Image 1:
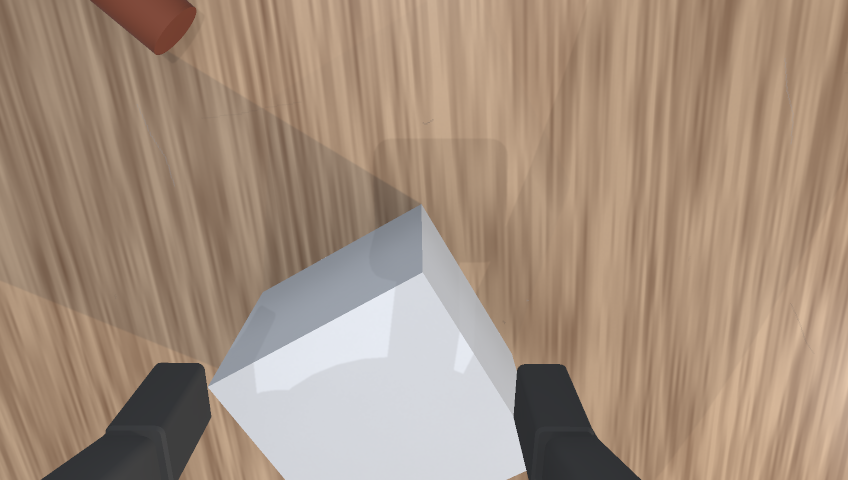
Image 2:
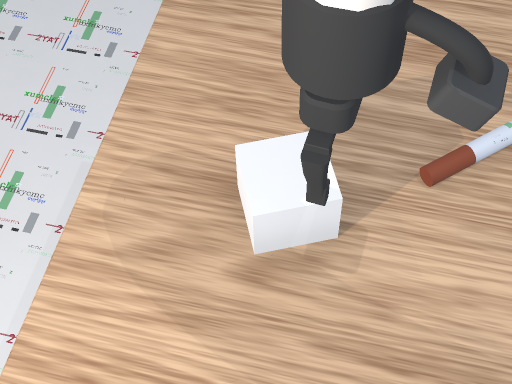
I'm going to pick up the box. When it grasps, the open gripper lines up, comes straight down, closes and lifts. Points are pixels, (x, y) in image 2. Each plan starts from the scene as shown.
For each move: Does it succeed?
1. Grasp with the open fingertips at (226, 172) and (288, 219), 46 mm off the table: No.
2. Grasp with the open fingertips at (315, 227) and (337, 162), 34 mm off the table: No.
